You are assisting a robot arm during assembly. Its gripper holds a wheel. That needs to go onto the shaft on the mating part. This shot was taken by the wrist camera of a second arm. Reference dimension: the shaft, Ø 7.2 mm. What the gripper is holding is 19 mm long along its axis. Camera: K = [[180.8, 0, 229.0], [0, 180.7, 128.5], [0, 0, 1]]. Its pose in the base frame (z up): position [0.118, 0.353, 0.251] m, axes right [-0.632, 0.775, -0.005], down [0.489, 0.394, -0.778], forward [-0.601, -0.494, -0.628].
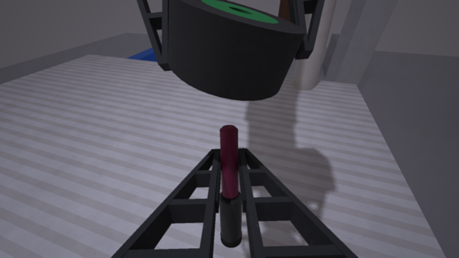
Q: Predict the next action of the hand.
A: Swing the wheel's tail end 14° left and 20° away from the camera, pivoting on its leading end. Shift the wheel 4.0 mm towards the camera. Then slide it straight on.
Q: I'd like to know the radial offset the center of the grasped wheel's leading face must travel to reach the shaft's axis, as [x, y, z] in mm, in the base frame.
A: [2.6, 2.7, 1.3]
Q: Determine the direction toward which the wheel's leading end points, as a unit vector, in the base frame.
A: [0.14, -0.19, -0.97]
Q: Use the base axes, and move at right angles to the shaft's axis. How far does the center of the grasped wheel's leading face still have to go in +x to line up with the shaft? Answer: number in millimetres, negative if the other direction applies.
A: +2.6
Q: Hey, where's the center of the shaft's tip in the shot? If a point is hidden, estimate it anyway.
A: (228, 126)
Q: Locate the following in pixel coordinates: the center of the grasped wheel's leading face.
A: (226, 71)
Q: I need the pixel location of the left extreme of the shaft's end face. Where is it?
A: (222, 126)
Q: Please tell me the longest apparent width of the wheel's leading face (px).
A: 113 px
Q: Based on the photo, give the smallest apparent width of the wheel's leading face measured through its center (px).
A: 45 px
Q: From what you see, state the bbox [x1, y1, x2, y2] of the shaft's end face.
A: [222, 124, 235, 128]
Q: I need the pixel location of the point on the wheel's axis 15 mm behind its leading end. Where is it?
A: (236, 26)
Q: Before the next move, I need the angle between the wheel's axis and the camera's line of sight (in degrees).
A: 68°
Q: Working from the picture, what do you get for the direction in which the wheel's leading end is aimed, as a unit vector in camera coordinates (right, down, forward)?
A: [-0.23, 0.75, 0.62]
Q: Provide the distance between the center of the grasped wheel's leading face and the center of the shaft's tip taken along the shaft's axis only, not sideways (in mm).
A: 20.1 mm
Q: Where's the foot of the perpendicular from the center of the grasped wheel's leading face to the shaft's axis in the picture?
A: (227, 72)
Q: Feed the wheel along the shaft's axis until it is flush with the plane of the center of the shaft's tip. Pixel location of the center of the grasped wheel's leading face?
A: (227, 123)
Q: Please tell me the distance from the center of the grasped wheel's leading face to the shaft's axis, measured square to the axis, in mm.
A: 4.0 mm
